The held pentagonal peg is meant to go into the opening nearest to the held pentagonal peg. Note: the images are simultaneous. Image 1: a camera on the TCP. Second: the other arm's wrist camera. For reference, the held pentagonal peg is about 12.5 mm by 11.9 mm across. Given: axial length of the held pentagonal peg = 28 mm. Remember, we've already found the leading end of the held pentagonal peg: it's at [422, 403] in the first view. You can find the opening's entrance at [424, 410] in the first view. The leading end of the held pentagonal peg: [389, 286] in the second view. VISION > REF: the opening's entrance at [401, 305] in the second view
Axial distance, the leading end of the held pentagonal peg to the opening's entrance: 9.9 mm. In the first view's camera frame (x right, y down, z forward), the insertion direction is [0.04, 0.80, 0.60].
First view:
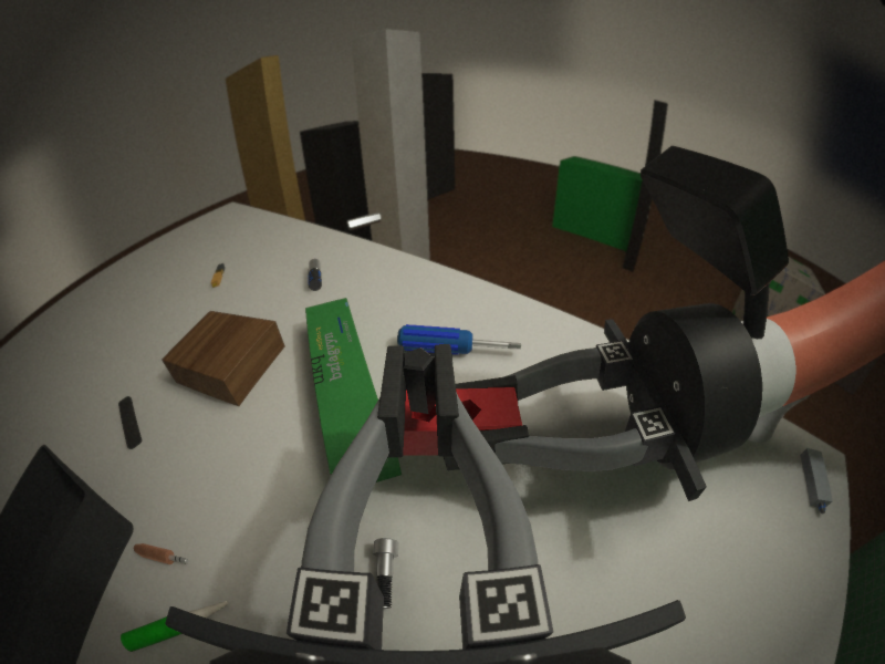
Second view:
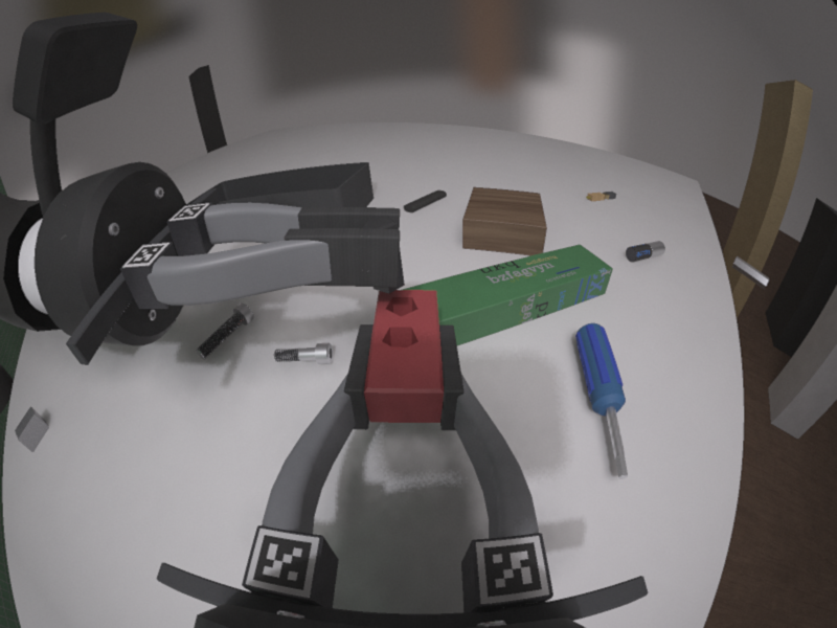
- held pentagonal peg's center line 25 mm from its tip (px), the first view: [417, 363]
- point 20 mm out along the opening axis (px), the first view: [422, 379]
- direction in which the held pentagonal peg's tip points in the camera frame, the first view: [0.06, 0.74, 0.67]
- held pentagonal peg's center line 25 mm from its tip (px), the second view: [380, 229]
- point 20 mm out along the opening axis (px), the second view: [400, 264]
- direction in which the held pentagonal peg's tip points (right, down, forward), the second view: [0.10, 0.76, 0.65]
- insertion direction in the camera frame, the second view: [0.01, 0.74, 0.67]
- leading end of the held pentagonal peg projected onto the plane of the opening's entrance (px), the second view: [390, 305]
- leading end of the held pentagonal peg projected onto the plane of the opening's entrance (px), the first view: [424, 418]
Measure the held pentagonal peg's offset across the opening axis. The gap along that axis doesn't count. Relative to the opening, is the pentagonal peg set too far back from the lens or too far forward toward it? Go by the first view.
Too far forward toward the lens, 4.8 mm.
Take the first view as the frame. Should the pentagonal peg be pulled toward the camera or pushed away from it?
pushed
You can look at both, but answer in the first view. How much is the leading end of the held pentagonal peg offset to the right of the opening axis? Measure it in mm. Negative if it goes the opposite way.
-0.6
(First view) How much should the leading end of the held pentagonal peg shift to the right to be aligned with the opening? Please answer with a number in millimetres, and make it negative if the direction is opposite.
0.6
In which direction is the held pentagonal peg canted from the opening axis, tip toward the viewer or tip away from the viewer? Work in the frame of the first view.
away
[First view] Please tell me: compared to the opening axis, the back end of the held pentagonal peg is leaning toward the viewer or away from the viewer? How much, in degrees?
toward, 5.0 deg
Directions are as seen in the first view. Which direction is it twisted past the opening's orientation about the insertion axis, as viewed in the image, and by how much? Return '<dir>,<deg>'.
counterclockwise,5.5
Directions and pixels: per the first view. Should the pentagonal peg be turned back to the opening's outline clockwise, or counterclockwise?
clockwise
